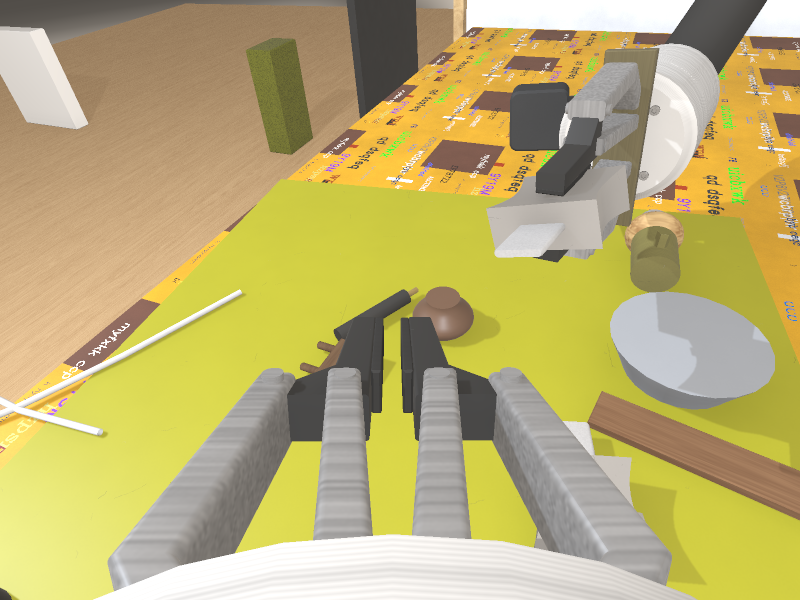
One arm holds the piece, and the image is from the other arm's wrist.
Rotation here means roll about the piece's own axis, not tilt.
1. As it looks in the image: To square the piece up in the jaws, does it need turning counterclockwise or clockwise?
Clockwise

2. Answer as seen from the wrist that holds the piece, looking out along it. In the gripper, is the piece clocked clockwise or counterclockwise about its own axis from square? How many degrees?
13° clockwise

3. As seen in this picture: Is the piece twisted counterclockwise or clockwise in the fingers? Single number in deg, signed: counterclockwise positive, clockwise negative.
13

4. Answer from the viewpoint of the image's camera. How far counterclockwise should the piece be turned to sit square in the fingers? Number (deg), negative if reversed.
-13
